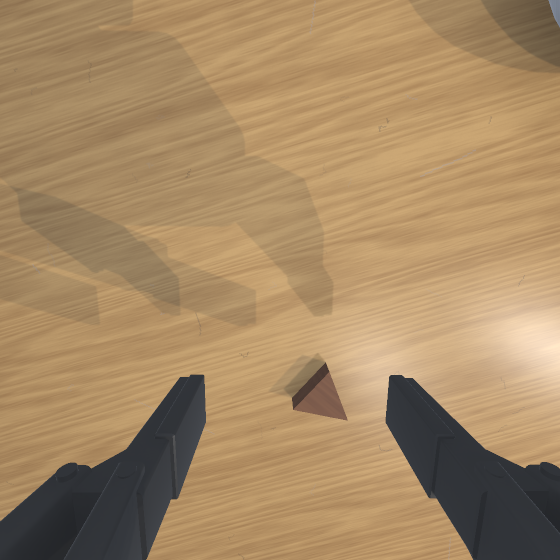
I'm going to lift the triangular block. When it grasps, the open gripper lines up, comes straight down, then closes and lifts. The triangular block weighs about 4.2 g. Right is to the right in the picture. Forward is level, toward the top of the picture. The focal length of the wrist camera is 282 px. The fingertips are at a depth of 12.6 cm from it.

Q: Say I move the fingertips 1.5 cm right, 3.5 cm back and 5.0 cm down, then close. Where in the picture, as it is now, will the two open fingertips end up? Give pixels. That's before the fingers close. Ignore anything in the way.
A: (251, 403) and (377, 403)

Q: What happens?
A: It's held firmly, and lifts cleanly.

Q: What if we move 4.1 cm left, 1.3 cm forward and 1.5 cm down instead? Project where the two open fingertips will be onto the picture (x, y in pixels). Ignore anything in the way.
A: (128, 357) and (294, 357)

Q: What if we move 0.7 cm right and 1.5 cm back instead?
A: (221, 427) and (399, 428)

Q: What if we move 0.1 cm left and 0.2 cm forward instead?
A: (203, 395) and (384, 395)

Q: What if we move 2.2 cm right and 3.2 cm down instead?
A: (259, 364) and (404, 365)
